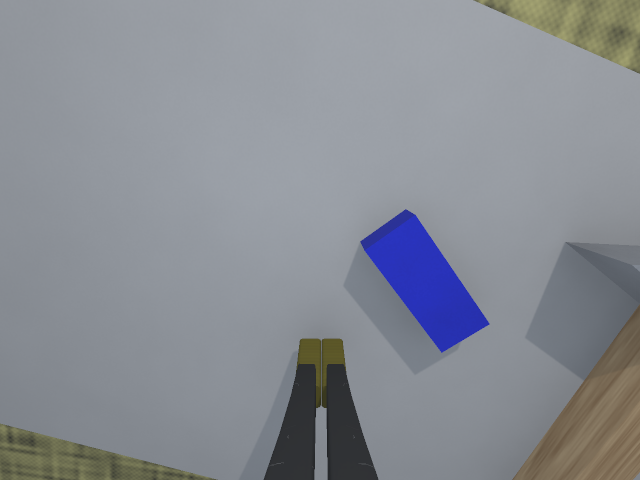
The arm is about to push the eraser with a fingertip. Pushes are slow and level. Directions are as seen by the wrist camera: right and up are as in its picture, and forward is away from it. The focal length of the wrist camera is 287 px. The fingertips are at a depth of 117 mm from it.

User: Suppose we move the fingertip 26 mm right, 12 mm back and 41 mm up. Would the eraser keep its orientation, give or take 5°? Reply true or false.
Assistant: false

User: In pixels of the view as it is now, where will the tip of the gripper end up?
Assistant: [391, 248]

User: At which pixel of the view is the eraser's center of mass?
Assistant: [424, 282]
